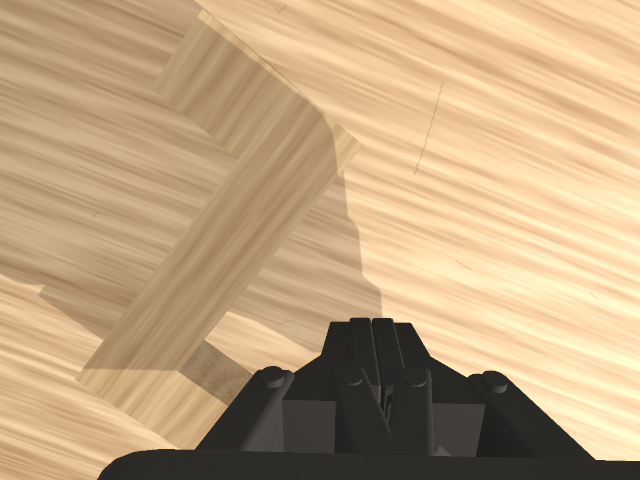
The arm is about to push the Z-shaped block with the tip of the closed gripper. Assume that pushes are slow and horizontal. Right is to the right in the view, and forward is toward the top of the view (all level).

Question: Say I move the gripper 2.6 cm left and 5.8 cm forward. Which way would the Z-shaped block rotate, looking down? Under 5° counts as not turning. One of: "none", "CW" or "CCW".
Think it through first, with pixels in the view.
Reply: The push goes from (369, 350) to (256, 109).
In the view, it goes mostly up.
The center of mass is at (216, 260). Projected to the push's height, it's at (219, 257).
The push's line passes right of the center of mass.
Pushing up, right of the center of mass, turns it counterclockwise.
Answer: CCW

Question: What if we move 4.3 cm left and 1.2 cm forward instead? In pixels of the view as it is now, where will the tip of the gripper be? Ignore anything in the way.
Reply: (195, 305)
